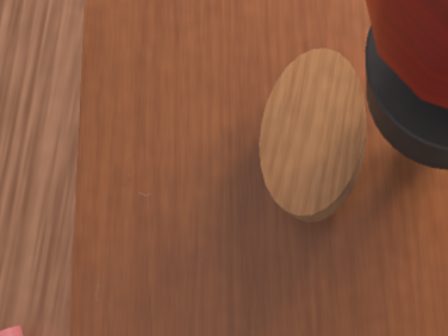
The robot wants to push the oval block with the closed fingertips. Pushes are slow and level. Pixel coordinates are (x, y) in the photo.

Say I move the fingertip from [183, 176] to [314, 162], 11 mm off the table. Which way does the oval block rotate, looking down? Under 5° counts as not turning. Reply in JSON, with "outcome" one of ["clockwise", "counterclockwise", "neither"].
{"outcome": "counterclockwise"}
